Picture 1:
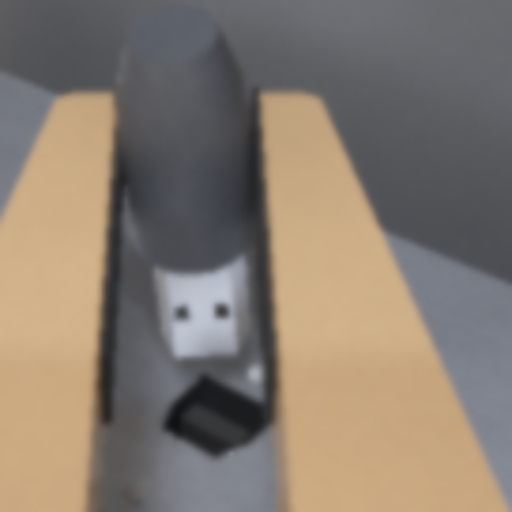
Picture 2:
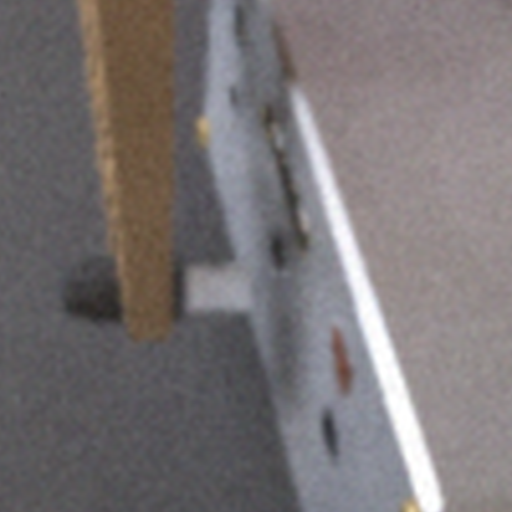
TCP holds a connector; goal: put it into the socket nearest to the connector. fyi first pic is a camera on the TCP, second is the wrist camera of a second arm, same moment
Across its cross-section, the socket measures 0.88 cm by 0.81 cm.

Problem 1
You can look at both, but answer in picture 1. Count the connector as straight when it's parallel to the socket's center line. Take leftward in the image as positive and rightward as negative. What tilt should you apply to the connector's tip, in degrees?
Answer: 3°
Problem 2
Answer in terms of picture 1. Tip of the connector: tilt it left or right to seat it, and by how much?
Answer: Left by 3°
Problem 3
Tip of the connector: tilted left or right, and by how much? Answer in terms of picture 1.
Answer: Right by 3°
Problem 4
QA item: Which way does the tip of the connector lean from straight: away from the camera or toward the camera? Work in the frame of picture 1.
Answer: The tip leans 4° away from the camera.
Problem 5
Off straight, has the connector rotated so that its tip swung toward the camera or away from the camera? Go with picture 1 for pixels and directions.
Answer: Away from the camera
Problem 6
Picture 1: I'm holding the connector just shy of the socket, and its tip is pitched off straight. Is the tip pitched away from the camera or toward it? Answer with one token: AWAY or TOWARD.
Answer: AWAY
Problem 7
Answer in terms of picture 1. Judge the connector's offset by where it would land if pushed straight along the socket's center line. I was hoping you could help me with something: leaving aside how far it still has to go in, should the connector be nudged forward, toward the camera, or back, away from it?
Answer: forward
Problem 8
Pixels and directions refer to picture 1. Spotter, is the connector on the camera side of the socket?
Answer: No
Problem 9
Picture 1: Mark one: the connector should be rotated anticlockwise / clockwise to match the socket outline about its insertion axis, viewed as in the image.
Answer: clockwise
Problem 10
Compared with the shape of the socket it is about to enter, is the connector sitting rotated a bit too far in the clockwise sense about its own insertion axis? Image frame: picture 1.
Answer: No
